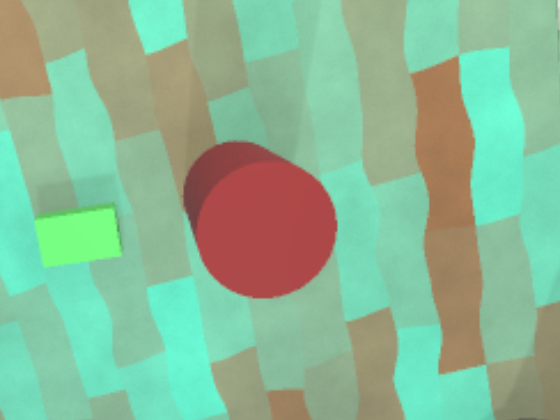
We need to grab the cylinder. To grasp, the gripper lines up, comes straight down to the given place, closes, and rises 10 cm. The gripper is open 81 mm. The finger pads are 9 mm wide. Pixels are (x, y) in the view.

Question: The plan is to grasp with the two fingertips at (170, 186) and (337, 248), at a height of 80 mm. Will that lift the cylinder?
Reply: Yes
